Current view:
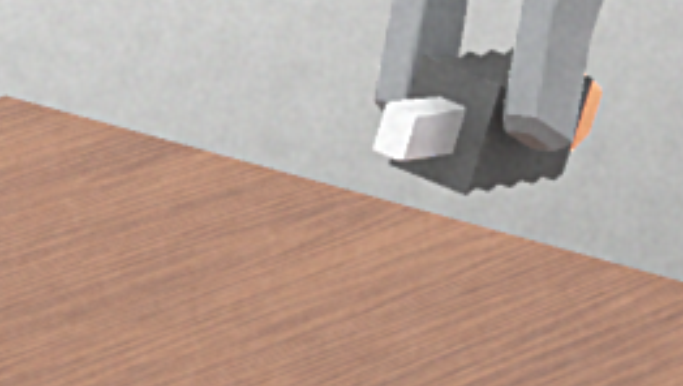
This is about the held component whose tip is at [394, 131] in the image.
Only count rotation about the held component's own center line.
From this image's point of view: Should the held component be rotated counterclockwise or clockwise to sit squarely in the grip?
Counterclockwise

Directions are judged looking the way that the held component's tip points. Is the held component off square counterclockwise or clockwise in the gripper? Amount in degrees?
Counterclockwise, 15°

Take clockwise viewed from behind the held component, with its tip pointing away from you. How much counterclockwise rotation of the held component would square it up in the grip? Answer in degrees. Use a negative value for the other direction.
-15
